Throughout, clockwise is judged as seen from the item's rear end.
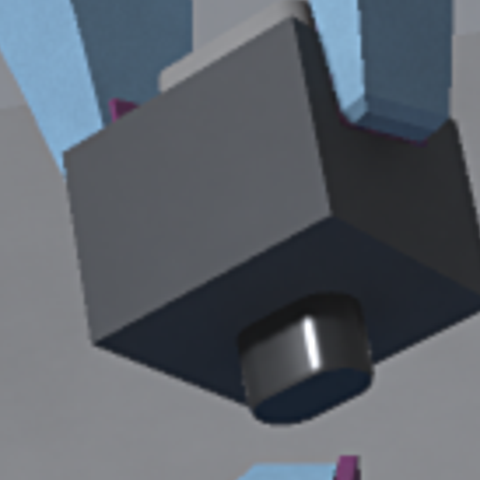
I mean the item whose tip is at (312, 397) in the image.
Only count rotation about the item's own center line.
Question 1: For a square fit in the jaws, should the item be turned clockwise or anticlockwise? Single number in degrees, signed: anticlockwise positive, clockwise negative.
-15
